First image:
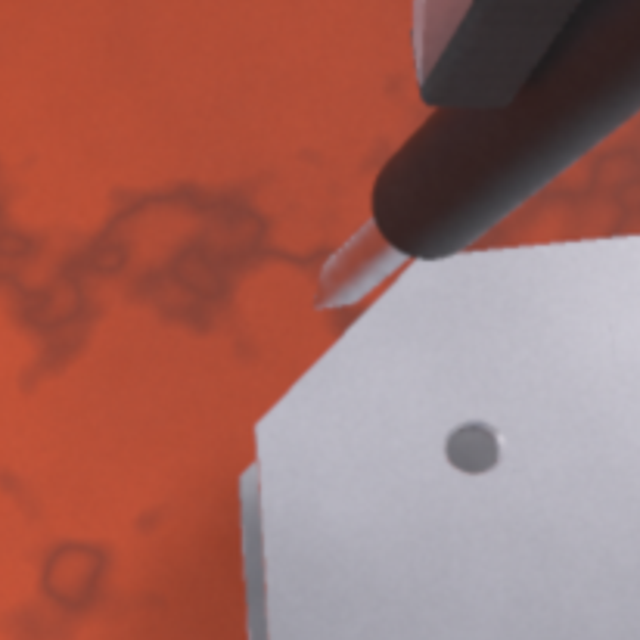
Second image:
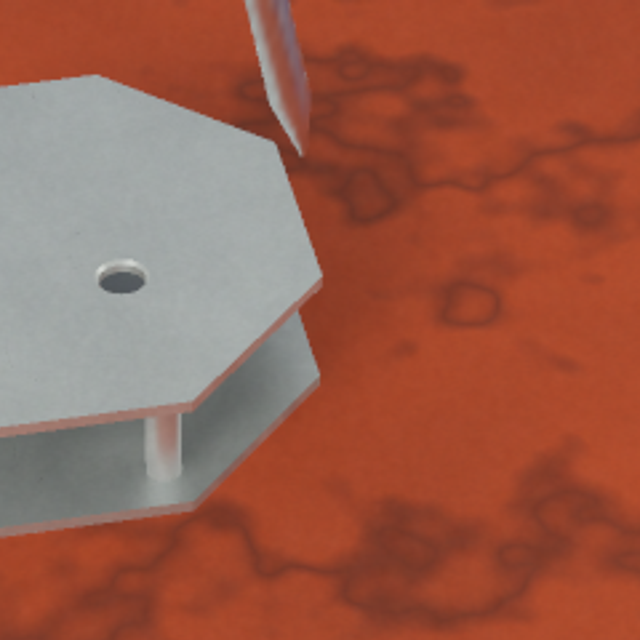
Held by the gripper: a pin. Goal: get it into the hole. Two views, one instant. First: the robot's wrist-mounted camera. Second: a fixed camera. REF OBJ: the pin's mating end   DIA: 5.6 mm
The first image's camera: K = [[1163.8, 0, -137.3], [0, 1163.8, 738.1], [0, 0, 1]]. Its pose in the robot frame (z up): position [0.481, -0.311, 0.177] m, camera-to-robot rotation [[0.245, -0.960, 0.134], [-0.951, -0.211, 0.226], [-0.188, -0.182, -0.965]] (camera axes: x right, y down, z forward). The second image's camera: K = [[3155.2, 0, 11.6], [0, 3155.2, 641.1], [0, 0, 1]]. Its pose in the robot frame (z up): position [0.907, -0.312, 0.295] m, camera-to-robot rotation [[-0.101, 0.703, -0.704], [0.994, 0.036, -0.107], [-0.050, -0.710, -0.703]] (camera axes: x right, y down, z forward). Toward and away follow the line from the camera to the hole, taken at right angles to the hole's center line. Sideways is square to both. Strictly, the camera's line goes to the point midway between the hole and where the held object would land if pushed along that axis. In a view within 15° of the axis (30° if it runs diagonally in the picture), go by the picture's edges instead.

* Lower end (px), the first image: [315, 306]
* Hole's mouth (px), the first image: [474, 447]
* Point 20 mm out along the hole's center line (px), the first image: [529, 375]
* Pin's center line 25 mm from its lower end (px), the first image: [415, 214]
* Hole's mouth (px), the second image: [122, 276]
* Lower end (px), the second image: [303, 154]
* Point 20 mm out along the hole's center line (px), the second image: [118, 159]
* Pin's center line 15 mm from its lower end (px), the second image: [279, 53]
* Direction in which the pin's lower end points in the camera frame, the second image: [0.26, 0.80, 0.55]
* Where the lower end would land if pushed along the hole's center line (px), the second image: [301, 294]
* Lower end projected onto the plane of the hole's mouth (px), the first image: [283, 398]
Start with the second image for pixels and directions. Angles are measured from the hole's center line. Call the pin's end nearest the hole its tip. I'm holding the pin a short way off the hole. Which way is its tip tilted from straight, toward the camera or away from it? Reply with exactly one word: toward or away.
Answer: toward
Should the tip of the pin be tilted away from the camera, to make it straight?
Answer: Yes
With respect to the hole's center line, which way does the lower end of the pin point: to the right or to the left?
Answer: Right
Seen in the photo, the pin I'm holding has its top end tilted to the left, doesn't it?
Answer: Yes
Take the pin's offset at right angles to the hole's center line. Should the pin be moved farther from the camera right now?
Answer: Yes
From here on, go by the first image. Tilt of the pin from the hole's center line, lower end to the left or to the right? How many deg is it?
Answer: 15° left
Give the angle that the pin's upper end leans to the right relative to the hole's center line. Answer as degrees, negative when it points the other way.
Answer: 15
